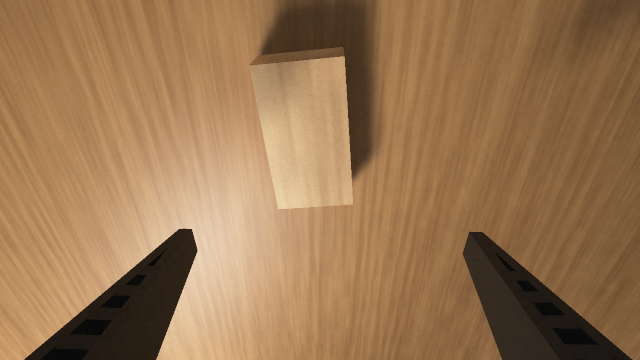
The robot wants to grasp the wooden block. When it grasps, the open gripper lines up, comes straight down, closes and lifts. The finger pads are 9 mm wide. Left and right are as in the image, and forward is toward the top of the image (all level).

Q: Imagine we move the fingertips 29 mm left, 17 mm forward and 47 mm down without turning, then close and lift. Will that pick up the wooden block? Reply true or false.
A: true

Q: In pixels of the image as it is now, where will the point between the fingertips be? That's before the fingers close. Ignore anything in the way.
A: (258, 128)

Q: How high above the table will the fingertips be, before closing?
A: 3 mm

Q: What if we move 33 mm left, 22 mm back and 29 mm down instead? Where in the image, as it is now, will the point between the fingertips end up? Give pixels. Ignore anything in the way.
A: (249, 232)

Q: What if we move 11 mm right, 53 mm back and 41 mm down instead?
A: (350, 266)
